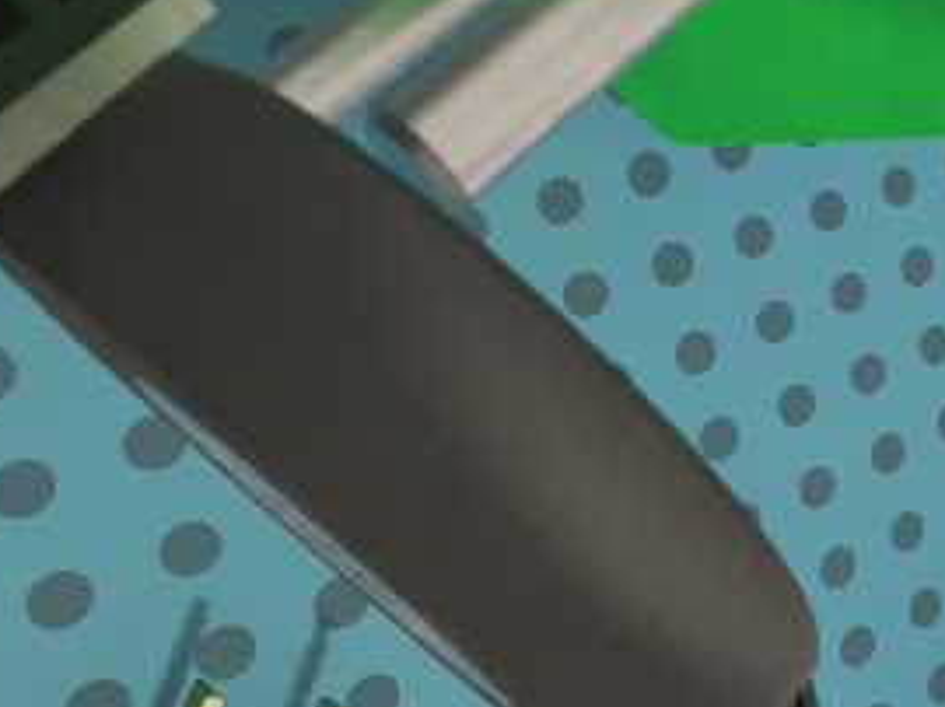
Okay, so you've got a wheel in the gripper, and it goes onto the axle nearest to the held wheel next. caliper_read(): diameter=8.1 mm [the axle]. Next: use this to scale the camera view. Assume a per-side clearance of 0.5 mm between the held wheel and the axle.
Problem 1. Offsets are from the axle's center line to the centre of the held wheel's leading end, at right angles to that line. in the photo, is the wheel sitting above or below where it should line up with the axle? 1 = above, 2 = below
2
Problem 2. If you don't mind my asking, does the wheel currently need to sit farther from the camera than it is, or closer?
farther
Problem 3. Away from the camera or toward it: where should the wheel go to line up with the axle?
Away from it
